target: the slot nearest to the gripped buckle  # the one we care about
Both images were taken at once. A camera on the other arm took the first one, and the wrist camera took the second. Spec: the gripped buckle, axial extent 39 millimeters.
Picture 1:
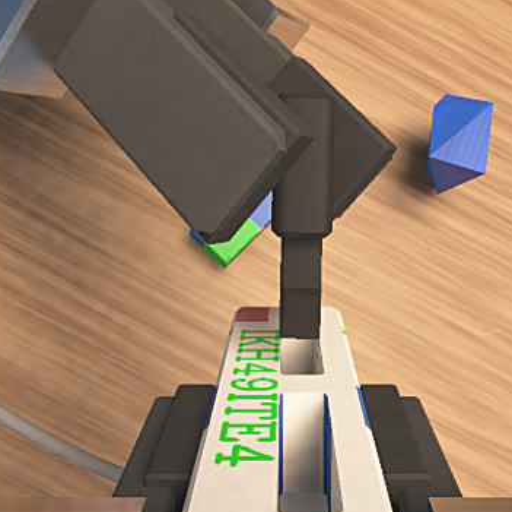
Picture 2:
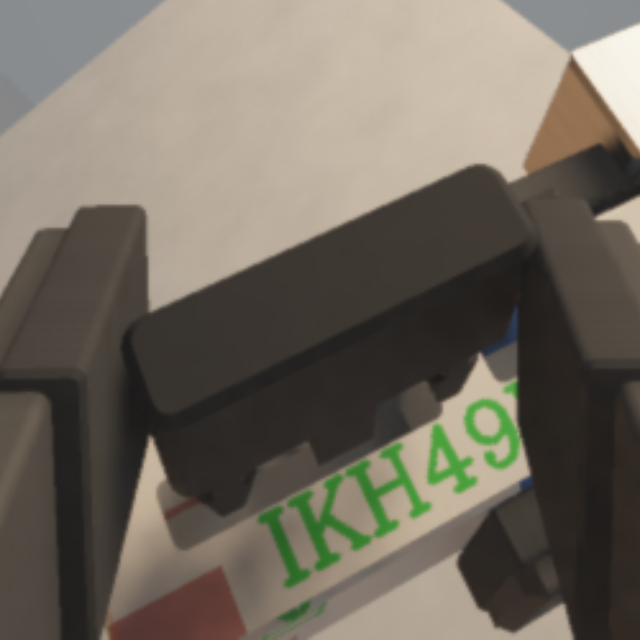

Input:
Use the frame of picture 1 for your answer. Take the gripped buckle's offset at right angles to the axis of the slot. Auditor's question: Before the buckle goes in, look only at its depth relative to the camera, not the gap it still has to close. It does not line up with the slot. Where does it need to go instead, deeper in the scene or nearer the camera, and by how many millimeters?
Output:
Deeper in the scene, 2.9 mm
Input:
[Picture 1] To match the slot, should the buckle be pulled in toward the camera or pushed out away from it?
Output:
Pushed out
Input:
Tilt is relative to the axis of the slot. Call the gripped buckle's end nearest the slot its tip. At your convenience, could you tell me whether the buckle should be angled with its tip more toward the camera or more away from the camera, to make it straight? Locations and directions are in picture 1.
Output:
Away
